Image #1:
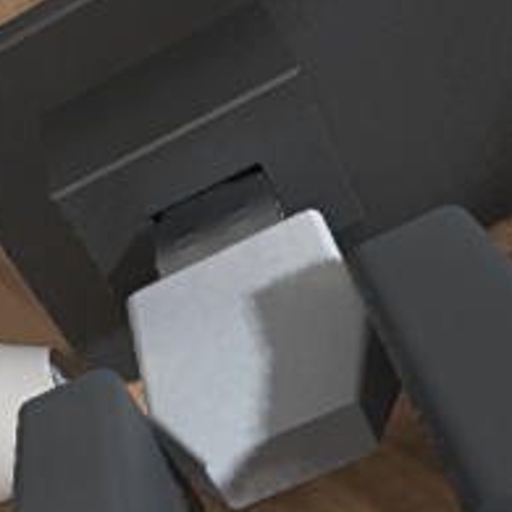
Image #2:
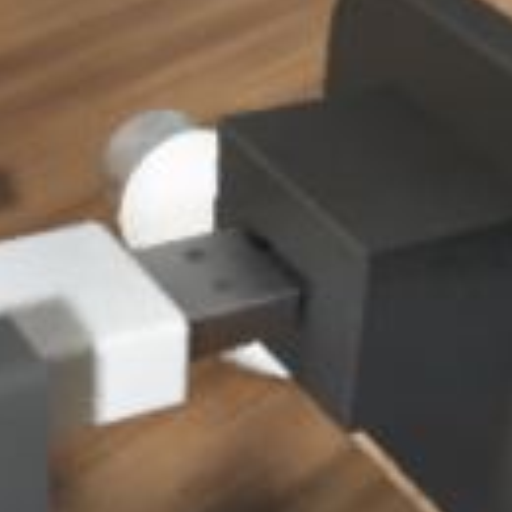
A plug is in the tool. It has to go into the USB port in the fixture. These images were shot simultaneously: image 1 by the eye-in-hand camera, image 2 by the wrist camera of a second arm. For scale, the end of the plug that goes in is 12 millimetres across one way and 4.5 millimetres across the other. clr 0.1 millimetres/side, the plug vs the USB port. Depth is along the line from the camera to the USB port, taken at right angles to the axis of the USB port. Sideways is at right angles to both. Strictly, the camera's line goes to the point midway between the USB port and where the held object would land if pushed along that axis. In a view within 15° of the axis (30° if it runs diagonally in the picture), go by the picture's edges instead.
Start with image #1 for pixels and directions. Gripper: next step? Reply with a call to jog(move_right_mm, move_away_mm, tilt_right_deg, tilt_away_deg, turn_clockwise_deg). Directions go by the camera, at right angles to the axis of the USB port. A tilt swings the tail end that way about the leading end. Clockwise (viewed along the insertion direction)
jog(0.0, -0.1, 0, 0, 0)
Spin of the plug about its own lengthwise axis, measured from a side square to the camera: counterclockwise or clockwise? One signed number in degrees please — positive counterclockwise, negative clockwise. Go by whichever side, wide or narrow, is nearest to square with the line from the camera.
8
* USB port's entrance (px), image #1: (210, 209)
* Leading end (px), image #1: (212, 216)
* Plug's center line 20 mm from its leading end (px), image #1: (252, 339)
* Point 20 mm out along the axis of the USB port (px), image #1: (249, 328)
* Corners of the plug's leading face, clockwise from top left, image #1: (146, 227), (261, 169), (279, 206), (166, 261)
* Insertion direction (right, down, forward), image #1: [-0.03, -0.61, 0.79]
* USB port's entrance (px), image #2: (278, 275)
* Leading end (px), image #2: (266, 278)
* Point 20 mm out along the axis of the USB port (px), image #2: (68, 325)
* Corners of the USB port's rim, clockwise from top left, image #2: (246, 218), (315, 286), (310, 333), (243, 265)
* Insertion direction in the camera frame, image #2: [0.88, -0.28, 0.39]
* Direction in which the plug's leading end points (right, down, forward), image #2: [0.88, -0.28, 0.38]
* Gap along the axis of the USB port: 1.2 mm
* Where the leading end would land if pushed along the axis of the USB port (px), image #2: (277, 275)
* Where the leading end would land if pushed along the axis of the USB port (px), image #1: (210, 210)
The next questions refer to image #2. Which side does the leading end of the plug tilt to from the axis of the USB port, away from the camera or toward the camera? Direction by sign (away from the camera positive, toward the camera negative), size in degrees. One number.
0
